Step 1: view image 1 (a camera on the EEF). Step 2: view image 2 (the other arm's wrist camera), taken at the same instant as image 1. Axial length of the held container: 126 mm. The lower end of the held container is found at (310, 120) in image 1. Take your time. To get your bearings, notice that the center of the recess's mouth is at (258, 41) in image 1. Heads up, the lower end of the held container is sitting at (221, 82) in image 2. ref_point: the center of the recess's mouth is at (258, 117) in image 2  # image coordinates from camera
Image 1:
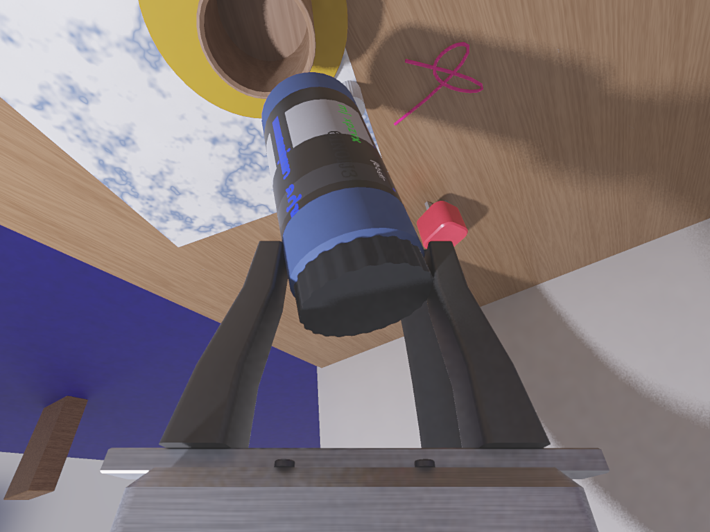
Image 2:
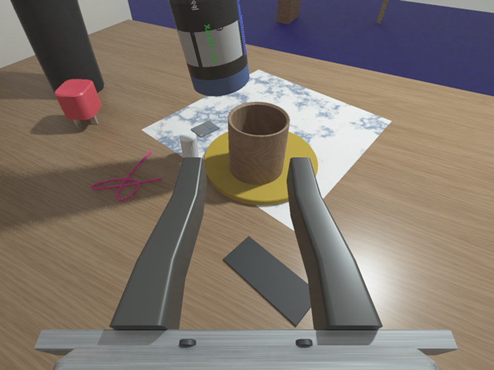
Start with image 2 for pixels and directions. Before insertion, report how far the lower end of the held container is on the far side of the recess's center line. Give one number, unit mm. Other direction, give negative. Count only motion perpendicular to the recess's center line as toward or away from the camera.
15

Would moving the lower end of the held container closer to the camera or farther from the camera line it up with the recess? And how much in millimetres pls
Closer, 15 mm
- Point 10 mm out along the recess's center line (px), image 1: (257, 48)
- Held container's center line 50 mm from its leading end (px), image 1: (327, 175)
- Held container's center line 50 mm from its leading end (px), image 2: (210, 28)
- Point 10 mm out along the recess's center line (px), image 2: (259, 108)
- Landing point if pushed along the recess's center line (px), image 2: (223, 109)
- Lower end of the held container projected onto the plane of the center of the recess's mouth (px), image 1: (309, 97)

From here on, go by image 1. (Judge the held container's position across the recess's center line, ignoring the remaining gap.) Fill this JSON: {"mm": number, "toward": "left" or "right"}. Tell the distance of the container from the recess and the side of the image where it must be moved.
{"mm": 31, "toward": "left"}
